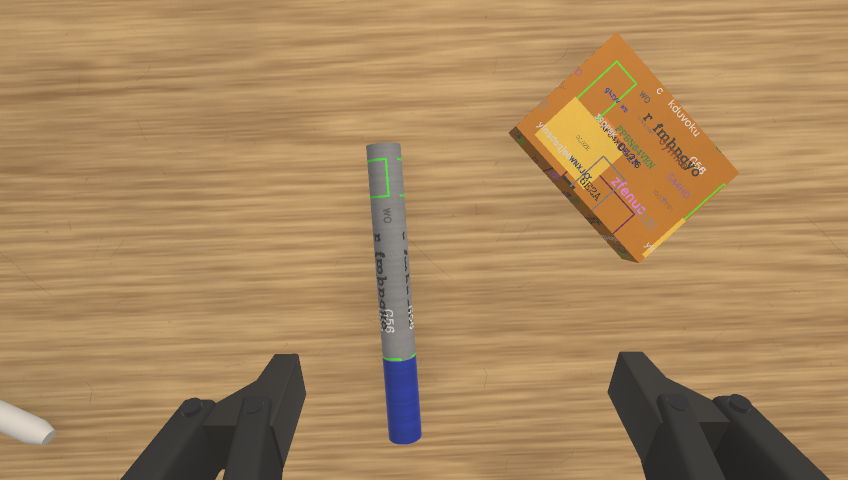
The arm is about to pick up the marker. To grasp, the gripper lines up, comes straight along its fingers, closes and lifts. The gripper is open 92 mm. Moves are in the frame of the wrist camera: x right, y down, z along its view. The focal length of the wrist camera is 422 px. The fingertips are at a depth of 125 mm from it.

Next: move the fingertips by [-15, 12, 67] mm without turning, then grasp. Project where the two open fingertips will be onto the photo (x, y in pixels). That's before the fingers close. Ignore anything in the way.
[313, 353] and [514, 351]

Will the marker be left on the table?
Yes.

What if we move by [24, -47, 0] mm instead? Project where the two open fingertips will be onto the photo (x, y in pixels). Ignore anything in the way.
[383, 215] and [693, 213]

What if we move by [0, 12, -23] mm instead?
[274, 456] and [656, 453]

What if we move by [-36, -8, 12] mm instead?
[201, 339] and [485, 337]
